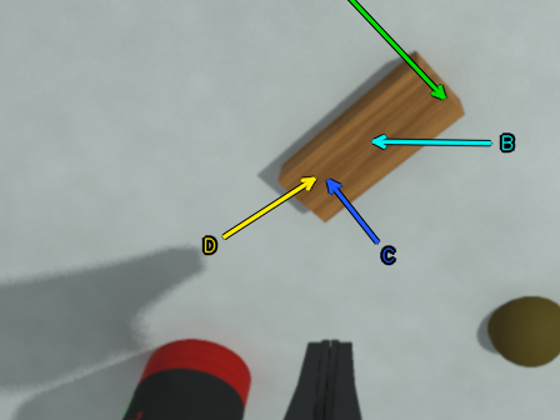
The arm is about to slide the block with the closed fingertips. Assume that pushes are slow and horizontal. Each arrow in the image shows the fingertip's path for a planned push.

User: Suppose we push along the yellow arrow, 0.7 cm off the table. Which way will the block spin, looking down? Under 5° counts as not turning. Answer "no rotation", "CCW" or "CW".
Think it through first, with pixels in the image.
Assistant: The push goes from (224, 236) to (313, 179).
In the image, it goes mostly right.
The center of mass is at (368, 140).
The push's line passes through the center of mass.
Pushing right, through the center of mass, slides it with almost no turn.
Answer: no rotation
